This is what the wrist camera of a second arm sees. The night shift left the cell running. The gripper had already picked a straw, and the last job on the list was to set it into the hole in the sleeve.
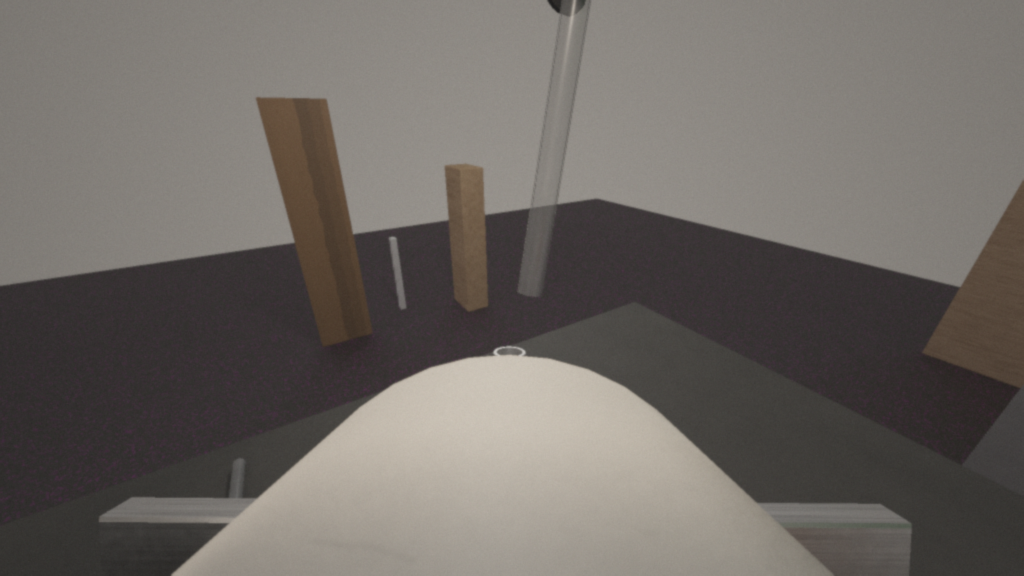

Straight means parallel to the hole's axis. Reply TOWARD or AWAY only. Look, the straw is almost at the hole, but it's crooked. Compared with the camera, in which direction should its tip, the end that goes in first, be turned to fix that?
TOWARD
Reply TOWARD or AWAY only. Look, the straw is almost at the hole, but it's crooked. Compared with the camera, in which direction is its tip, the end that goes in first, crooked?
AWAY
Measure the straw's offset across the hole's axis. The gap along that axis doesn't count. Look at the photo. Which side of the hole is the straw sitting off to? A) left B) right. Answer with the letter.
B
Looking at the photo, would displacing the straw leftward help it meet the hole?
Yes
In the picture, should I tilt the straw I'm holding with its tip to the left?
No
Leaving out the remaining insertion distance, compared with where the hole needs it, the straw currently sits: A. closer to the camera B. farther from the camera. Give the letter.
A
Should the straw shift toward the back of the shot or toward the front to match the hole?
Toward the back
